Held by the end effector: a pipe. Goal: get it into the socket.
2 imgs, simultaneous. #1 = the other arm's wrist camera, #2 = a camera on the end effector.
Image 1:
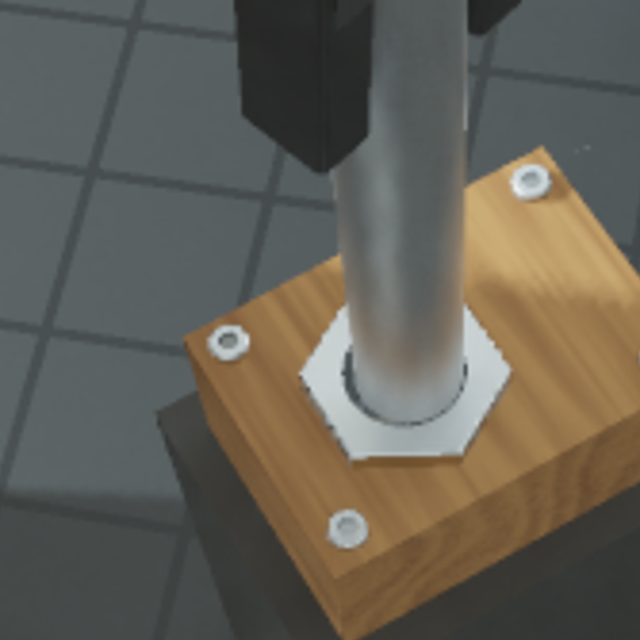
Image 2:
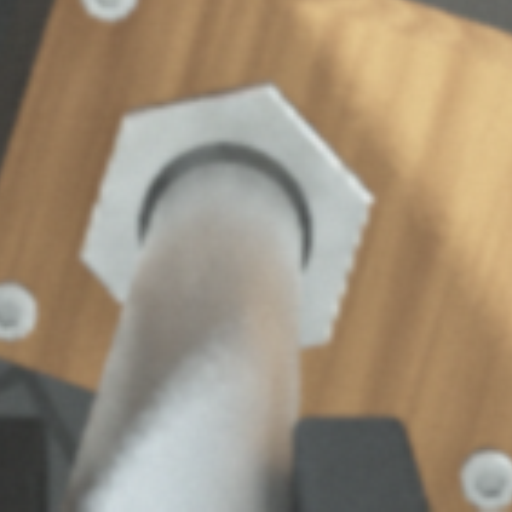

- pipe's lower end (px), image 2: [225, 239]
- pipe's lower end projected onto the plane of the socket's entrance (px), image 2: [225, 238]
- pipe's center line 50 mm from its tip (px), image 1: [397, 155]
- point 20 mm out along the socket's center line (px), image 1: [400, 295]
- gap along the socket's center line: 0.2 mm
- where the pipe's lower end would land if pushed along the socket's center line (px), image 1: [408, 374]
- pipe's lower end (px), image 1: [408, 373]
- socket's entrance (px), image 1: [404, 371]
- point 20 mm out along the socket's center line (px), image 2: [215, 289]
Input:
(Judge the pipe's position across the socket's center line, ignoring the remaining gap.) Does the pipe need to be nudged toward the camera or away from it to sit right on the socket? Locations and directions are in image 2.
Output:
Toward it
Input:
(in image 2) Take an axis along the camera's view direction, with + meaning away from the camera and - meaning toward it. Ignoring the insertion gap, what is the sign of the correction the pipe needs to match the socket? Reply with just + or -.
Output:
-
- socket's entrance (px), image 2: [225, 230]
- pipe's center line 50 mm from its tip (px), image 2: [196, 418]
